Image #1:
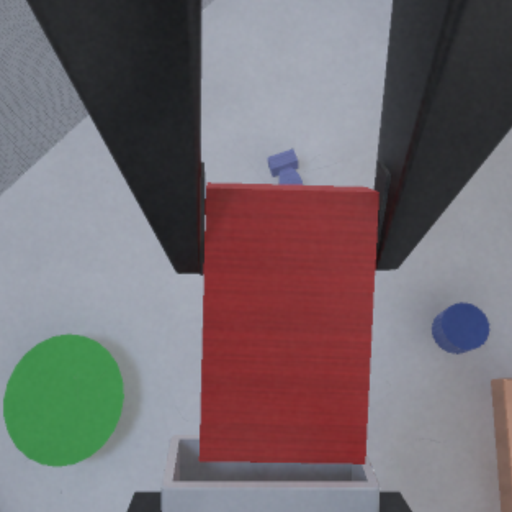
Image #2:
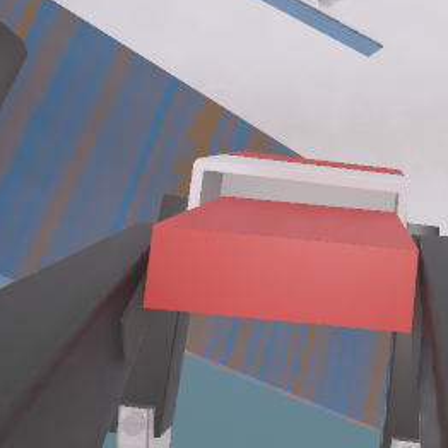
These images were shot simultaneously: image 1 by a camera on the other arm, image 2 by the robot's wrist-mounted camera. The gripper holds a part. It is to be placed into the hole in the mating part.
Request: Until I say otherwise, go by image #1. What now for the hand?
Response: Move the part 2.7 mm left. Then push it straight in.
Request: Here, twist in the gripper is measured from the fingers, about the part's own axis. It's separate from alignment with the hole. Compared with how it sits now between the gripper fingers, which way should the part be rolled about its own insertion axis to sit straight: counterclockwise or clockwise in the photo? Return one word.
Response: counterclockwise
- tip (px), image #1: (280,449)
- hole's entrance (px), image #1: (267,459)
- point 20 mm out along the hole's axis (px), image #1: (268,373)
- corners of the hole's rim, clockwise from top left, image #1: (179,439), (352,439), (368,481), (172,481)
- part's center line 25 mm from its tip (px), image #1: (284,340)
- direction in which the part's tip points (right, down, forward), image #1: [-0.03, 1.00, 0.08]
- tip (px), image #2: (306,230)
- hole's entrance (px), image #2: (296,221)
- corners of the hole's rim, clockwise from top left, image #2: (203,169), (399,192), (390,273), (192,249)
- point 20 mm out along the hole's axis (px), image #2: (285,233)
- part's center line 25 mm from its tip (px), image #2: (298,246)
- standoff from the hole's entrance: 3.1 mm
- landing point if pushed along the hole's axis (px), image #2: (307,228)
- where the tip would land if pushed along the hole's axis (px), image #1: (279,462)
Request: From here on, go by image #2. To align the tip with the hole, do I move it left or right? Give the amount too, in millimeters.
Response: 2.4 mm left
